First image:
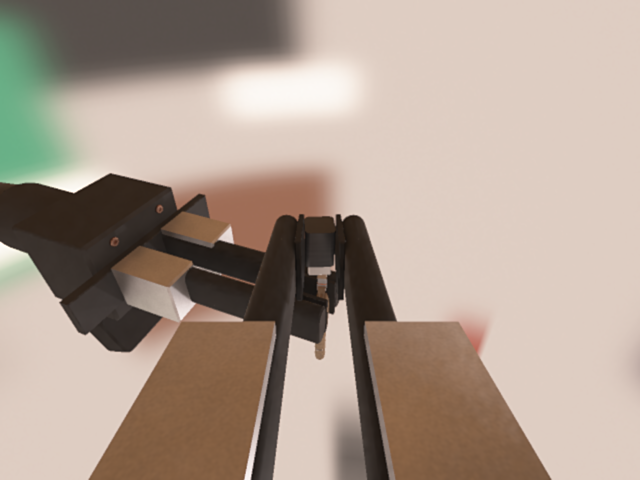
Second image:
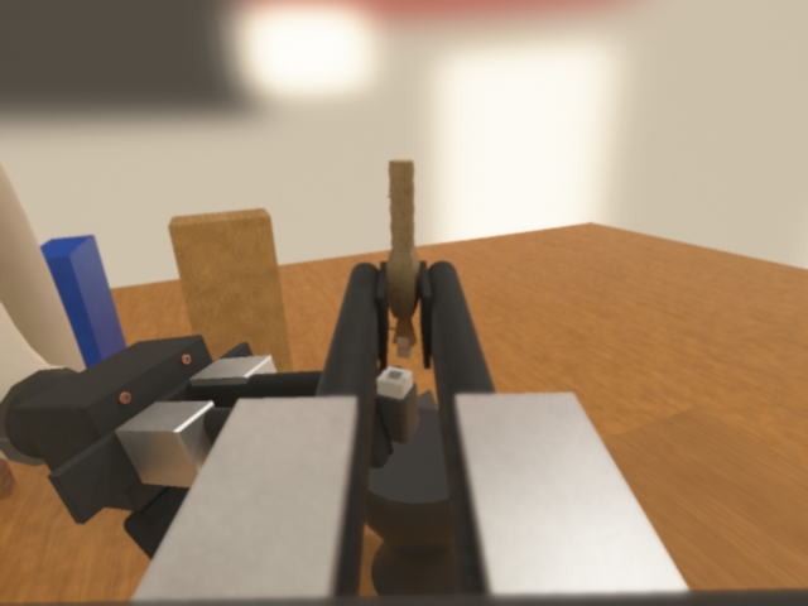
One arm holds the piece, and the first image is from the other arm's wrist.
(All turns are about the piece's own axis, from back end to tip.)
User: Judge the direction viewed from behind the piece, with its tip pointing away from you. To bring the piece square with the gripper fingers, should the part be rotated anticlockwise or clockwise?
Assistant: anticlockwise
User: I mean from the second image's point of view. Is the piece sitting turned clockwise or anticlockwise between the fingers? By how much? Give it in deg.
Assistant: 17.9° clockwise
